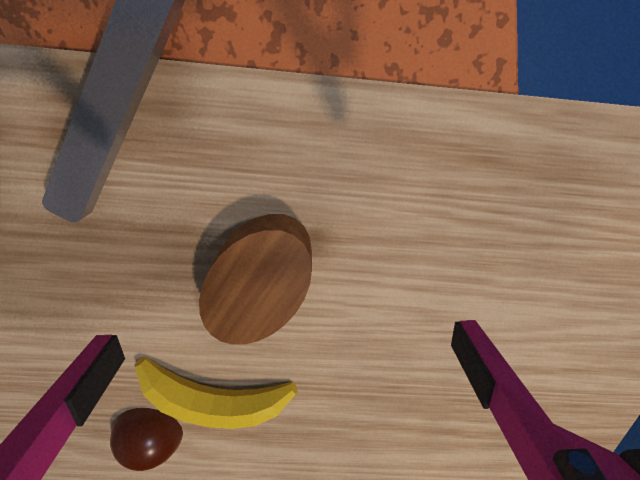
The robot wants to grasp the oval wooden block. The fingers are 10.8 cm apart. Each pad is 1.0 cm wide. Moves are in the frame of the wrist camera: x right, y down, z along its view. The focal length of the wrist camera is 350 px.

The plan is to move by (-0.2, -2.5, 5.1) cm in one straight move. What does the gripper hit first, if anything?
Nothing

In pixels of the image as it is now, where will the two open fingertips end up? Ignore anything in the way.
(179, 261) and (408, 252)

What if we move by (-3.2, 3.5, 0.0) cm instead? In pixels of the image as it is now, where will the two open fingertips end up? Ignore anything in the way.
(22, 454) and (354, 440)

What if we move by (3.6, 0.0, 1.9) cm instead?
(244, 331) and (527, 320)

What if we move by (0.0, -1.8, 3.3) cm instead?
(166, 278) and (422, 269)

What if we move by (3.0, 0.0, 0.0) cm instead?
(213, 346) and (543, 333)
